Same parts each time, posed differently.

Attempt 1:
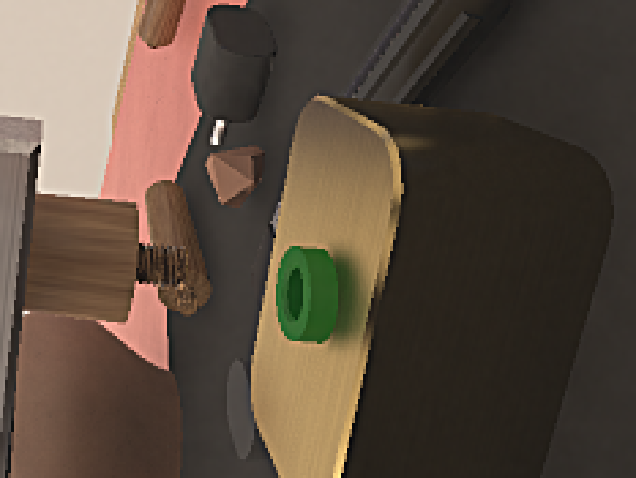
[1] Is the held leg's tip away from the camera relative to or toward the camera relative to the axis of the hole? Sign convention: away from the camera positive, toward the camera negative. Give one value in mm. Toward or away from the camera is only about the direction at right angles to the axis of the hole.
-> 12
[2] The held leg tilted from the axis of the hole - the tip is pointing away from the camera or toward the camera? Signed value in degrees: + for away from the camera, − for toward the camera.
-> -2.1

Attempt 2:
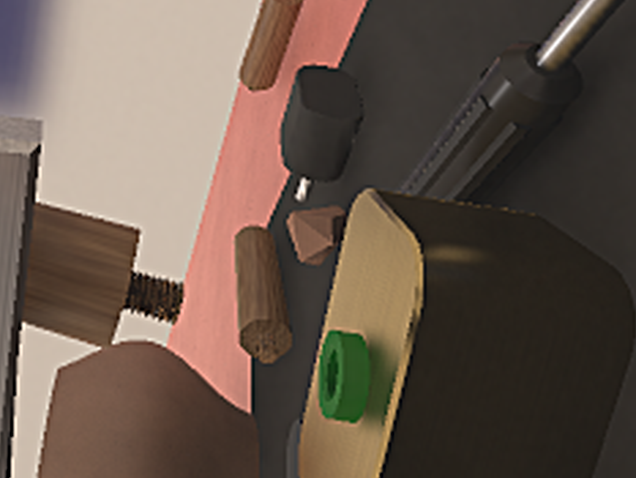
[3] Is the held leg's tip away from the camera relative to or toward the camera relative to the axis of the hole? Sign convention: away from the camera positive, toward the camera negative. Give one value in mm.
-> -8
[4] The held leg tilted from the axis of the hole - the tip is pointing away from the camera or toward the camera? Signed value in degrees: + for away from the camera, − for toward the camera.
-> 2.4

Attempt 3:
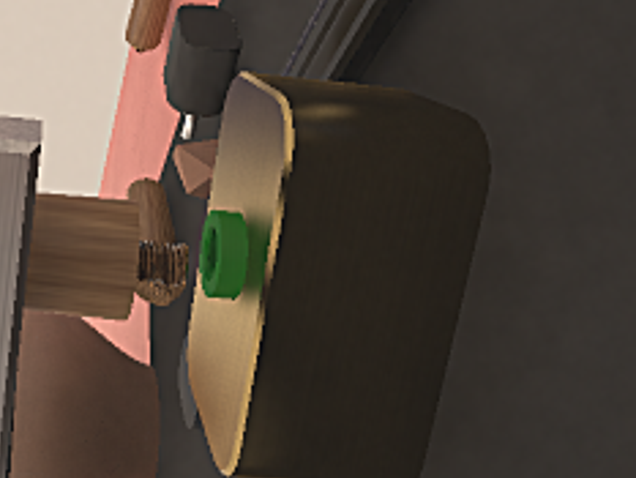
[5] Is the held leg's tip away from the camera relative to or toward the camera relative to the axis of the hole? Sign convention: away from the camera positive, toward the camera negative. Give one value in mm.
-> 4
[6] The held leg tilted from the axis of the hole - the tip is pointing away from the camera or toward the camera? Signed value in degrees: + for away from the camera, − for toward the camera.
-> 0.0

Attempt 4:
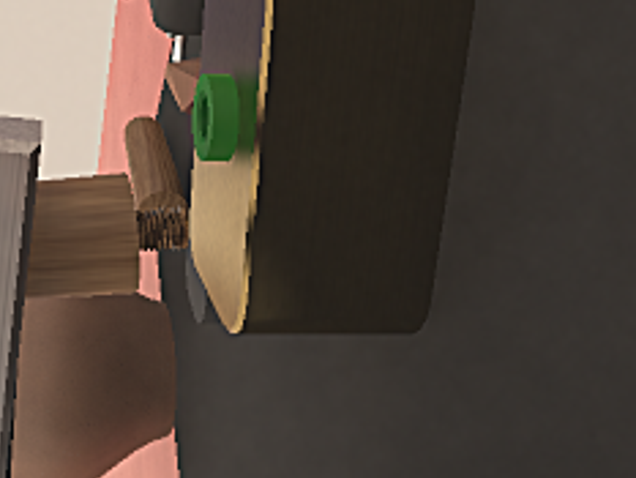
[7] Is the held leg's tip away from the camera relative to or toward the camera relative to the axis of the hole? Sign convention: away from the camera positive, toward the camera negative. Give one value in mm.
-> 7
